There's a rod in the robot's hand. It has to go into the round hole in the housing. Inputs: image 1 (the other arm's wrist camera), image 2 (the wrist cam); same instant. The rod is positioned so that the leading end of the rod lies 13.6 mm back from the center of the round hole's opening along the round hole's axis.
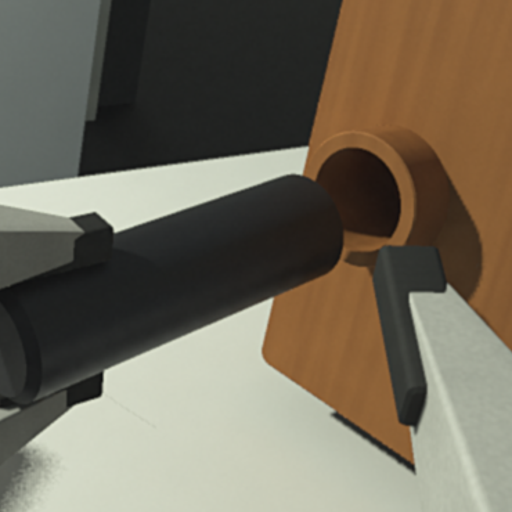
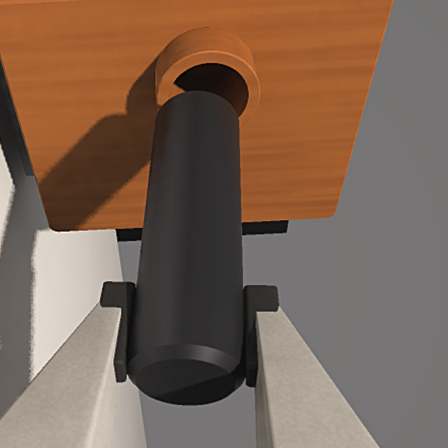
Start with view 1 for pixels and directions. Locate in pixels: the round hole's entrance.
(355, 200)
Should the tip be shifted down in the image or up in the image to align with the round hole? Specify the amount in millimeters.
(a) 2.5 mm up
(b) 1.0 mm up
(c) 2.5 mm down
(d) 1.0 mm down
a
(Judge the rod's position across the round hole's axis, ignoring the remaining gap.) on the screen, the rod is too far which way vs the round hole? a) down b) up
a
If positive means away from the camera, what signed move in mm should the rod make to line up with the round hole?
-4.0 mm
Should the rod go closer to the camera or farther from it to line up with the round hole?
Closer
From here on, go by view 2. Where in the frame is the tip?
(197, 122)
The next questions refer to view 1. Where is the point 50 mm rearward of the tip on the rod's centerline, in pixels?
(137, 289)
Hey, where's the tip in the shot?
(307, 224)
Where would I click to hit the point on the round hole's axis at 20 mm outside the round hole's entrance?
(298, 214)
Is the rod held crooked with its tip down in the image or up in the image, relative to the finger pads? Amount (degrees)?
0°
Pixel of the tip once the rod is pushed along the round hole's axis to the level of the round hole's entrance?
(345, 213)
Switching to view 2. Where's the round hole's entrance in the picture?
(208, 99)
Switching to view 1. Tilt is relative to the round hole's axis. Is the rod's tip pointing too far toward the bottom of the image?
No
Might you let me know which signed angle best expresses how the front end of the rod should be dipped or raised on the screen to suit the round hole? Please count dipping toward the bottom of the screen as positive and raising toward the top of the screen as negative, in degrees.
+4°
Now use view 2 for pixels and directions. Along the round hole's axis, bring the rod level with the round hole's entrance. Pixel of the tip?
(194, 94)
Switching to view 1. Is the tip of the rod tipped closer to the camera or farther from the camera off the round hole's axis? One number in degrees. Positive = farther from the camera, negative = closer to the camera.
-3
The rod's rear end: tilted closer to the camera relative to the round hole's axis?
no
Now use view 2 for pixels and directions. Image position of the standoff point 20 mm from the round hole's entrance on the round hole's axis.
(213, 141)
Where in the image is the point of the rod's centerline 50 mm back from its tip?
(191, 255)
